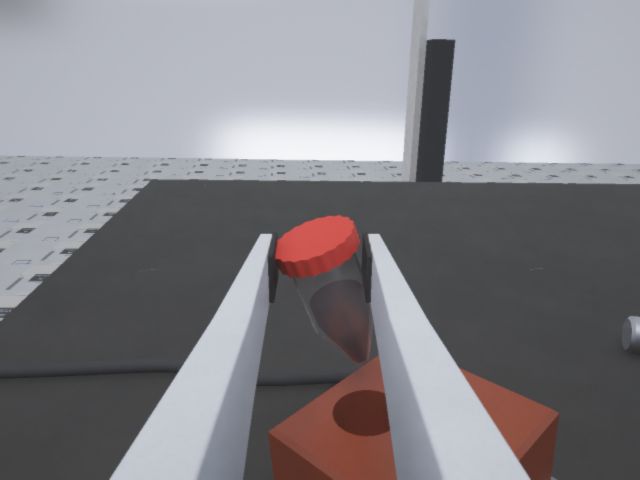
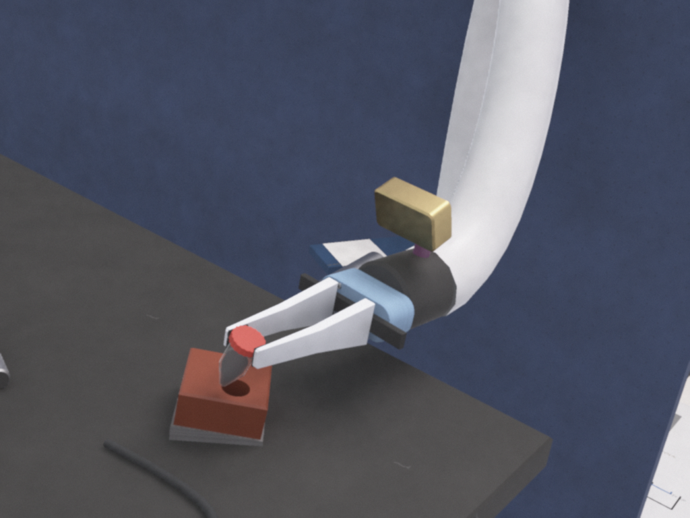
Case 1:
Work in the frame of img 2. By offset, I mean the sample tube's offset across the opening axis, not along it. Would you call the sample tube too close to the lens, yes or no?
Yes

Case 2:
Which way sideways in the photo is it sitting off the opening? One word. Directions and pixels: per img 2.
left

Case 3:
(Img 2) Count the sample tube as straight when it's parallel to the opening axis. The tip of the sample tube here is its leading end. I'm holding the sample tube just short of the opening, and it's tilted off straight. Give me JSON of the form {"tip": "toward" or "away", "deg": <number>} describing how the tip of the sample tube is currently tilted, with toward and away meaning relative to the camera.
{"tip": "away", "deg": 8}

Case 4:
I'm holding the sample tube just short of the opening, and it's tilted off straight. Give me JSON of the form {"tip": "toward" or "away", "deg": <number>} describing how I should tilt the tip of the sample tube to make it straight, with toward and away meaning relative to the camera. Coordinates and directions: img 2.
{"tip": "toward", "deg": 8}

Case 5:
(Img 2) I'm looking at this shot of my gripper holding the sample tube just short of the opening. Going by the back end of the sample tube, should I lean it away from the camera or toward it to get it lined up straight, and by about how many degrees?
Away from the camera, 8°

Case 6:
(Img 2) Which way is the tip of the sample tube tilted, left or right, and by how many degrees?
Left, 14 degrees

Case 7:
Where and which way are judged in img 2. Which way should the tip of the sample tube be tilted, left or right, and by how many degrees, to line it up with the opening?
Right, 14 degrees
